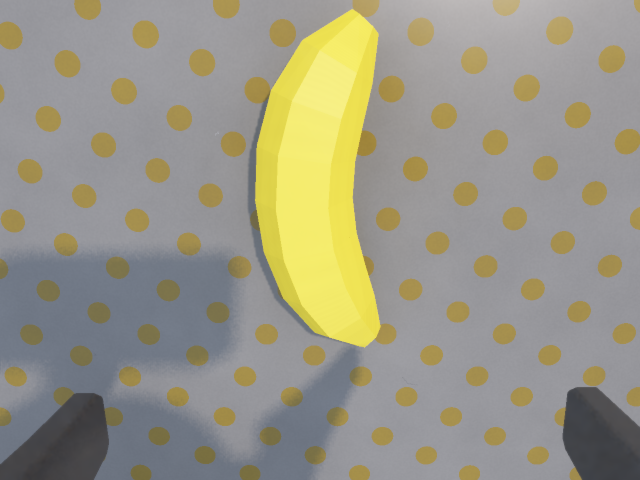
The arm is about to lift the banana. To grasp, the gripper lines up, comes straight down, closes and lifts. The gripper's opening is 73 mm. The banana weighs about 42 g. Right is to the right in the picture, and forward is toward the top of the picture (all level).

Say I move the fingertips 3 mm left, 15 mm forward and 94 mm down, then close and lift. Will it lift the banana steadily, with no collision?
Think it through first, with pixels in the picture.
Open fingertips: (203, 197) and (442, 193)
Their height above the table: 9 mm
Way in: clear.
The fingers overlap it by 16 mm from their tips.
Width at the pads: 29 mm
Once gripped, the pads press on it head-on.
Weight: about 42 g
Center of mass: (318, 197), 4 mm horizontally from the middle of where it's gripped
The pads can hold that.
Answer: Yes.

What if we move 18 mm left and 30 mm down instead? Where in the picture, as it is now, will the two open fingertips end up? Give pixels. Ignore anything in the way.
(73, 335) and (421, 330)

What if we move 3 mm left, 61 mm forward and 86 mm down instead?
(186, 40) and (457, 34)

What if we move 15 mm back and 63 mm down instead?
(195, 332) and (467, 328)
